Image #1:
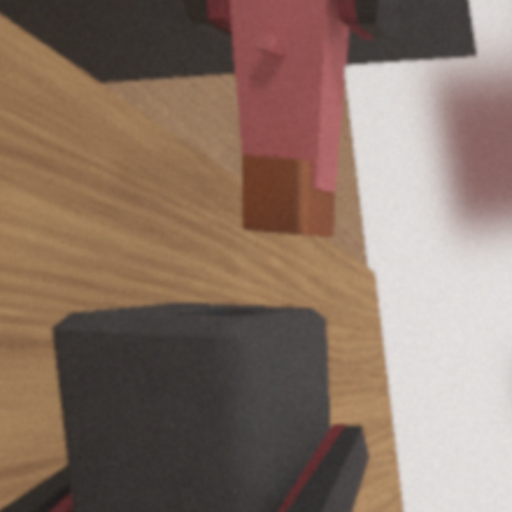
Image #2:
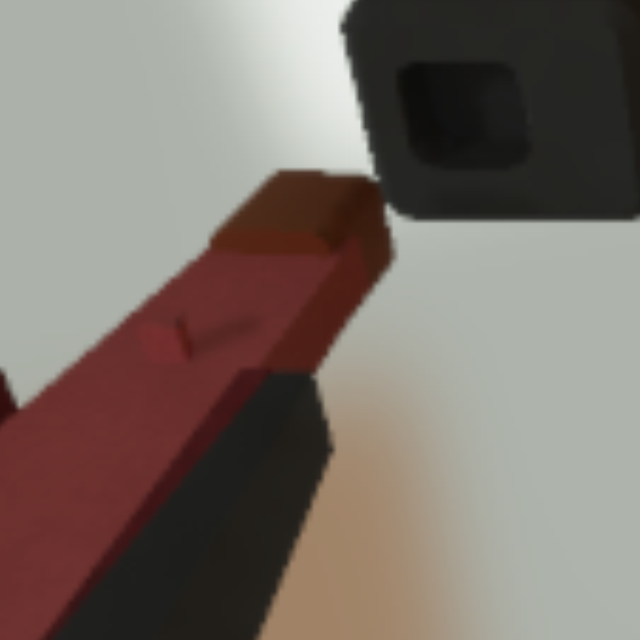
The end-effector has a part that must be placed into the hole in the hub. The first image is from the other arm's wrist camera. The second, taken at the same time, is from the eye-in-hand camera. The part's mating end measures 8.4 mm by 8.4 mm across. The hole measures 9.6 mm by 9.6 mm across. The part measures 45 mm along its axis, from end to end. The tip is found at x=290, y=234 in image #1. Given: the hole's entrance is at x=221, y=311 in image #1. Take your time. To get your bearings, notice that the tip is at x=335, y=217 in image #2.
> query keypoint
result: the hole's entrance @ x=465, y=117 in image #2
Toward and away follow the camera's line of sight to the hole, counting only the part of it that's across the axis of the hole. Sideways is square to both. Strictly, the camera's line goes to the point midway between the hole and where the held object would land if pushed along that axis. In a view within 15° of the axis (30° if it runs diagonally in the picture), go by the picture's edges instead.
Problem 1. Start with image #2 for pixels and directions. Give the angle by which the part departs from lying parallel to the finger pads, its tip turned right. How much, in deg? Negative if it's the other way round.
+3
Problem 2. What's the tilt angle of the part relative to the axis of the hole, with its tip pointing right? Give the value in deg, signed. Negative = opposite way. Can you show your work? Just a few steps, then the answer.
Tip at x=335, y=217
30 mm back along its center line: x=99, y=488
If it were straight, that would be at x=129, y=489
The difference has a component of 25.8 px left
At about 19.25 px/mm, that's 25.8 / 19.25 = 1.3 mm
Its rear end leans asin(1.3 / 30) = 2° that way, so its tip points right
Answer: +2
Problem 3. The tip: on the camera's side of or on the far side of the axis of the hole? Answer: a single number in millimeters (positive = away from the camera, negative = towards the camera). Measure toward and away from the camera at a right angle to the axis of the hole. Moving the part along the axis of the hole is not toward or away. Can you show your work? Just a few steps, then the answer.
Image #2: tip at x=335, y=217, hole at x=465, y=117
Image #1: tip at x=290, y=234, hole at x=221, y=311
Let g be the gap along the axis, d the offset away from image #2's camera, and s the offset to the right in image #2
s ≈ -3.4 mm
In image #2 it looks 11.4 mm out along the axis: 0.53 g + 0.84 d + 0.02 s = 11.4
In image #1 it looks 9.6 mm out along the axis: 1.0 g + 0.02 d + 0.1 s = 9.6
Solving: g = 9.8 mm, d = 7.5 mm
Answer: +7.5
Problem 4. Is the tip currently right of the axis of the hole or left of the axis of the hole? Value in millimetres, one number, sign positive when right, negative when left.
-3.4
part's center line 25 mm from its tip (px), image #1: x=291, y=22
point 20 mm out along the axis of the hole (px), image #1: x=210, y=144
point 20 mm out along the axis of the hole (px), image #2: x=375, y=249
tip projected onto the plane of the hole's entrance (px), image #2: x=382, y=156
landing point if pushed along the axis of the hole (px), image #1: x=294, y=311
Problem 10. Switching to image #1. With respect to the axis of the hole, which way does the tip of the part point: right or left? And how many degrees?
left, 3°
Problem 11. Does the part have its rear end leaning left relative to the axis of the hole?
no
